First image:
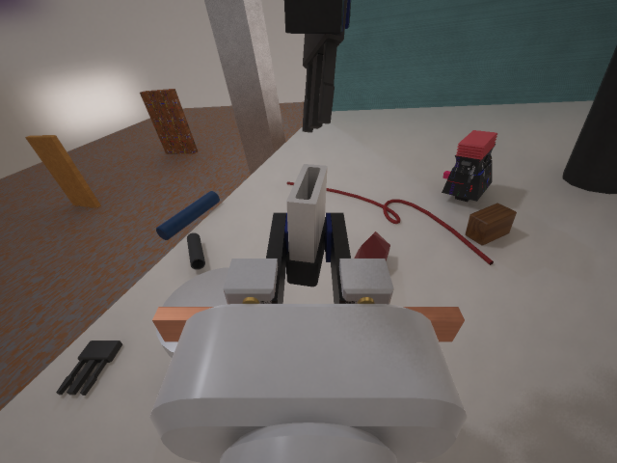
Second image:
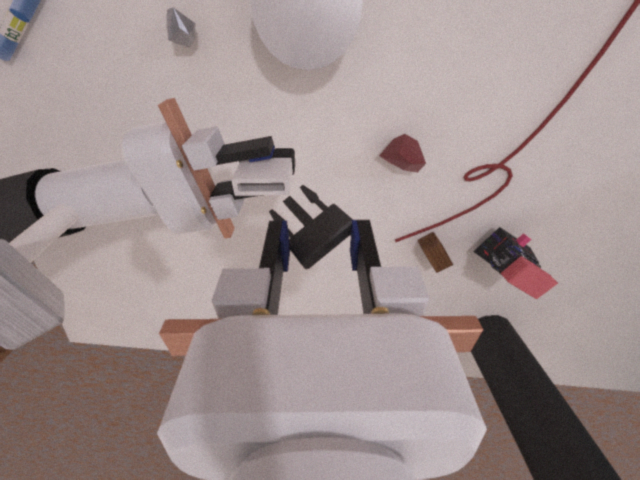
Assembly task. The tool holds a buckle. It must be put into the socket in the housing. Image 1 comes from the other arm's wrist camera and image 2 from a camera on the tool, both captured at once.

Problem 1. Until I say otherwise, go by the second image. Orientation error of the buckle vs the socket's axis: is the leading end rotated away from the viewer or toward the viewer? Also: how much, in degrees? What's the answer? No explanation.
9 degrees away
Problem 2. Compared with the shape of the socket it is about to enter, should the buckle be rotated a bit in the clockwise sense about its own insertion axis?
Yes
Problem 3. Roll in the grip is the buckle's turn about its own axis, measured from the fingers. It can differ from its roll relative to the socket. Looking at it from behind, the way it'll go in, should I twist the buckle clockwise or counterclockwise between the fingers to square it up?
clockwise
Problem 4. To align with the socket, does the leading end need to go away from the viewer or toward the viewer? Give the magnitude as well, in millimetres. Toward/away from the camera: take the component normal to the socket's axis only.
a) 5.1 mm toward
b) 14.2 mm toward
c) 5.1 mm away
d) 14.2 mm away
c
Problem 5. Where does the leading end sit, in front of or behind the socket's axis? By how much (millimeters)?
5.1 mm in front
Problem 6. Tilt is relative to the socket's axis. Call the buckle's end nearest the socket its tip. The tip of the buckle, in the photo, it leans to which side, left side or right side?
left
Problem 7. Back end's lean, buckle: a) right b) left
a
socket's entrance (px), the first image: (309, 181)
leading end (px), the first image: (315, 127)
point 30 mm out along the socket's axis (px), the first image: (309, 100)
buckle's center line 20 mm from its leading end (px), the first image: (319, 75)
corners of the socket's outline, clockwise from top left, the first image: (308, 166), (320, 167), (310, 200), (294, 198)
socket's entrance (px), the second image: (261, 187)
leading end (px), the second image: (287, 200)
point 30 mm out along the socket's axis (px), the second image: (253, 216)
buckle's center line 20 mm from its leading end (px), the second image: (304, 218)
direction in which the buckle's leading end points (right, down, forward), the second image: [-0.50, -0.54, 0.68]
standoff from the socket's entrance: 16.1 mm
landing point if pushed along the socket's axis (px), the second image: (289, 185)
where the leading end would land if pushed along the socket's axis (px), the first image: (314, 164)
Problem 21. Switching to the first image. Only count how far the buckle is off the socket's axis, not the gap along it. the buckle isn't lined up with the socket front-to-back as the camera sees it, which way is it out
back, away from the camera
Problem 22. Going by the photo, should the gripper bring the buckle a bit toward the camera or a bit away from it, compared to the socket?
A bit toward the camera, 16.5 mm.
